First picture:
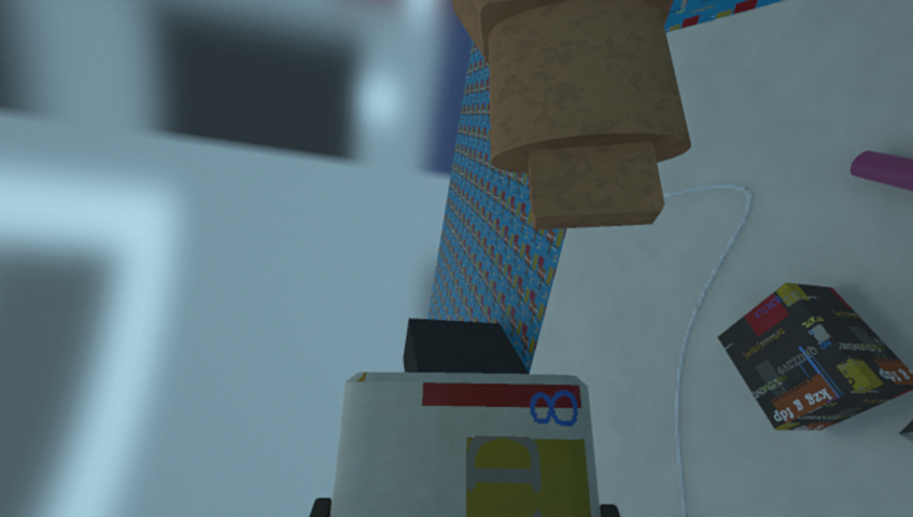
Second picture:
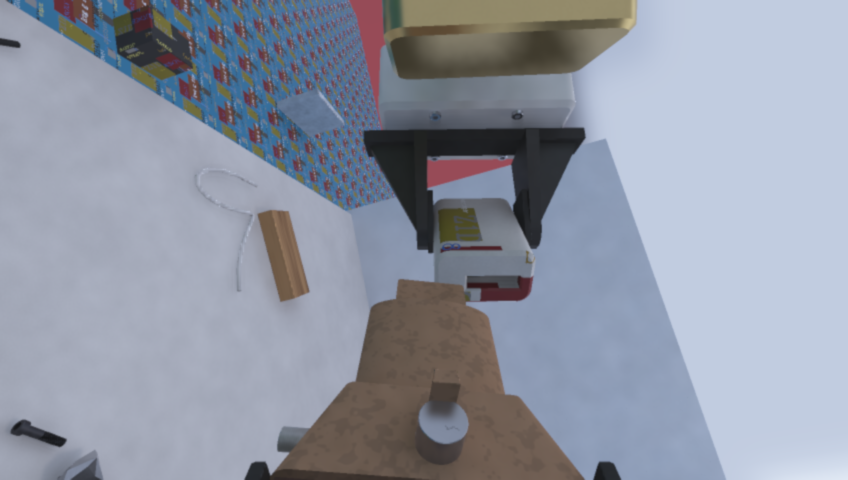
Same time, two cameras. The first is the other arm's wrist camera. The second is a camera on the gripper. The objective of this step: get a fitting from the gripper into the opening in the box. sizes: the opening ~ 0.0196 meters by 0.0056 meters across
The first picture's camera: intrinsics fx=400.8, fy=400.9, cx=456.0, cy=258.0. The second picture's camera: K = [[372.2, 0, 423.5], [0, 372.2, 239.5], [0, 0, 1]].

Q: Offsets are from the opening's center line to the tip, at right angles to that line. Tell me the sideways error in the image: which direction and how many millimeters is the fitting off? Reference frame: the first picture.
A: Right, 25.1 mm
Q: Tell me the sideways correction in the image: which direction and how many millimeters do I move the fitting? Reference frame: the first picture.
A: Left, 25.1 mm
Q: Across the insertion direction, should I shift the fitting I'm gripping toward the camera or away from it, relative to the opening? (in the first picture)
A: I should shift it away from the camera.
